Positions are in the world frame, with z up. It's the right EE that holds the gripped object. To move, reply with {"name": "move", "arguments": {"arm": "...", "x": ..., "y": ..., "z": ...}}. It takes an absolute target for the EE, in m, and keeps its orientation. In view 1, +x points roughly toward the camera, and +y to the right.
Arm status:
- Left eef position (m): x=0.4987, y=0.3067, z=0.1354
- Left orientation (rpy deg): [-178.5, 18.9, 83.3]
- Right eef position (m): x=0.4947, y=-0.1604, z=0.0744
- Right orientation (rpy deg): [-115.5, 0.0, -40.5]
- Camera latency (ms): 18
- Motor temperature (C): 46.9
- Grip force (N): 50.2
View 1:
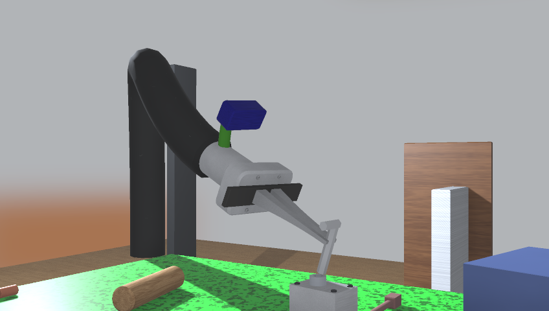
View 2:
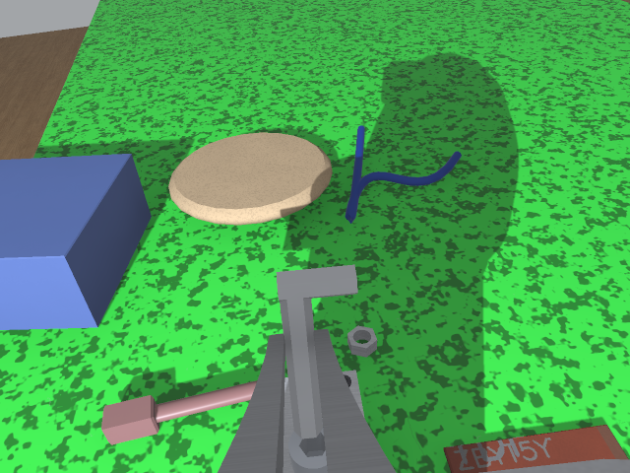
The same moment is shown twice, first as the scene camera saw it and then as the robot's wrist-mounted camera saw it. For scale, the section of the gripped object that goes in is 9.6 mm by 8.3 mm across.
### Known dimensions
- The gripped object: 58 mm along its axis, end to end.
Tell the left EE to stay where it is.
{"name": "move", "arguments": {"arm": "left", "x": 0.4987, "y": 0.3067, "z": 0.1354}}
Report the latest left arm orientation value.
[-178.5, 18.9, 83.3]
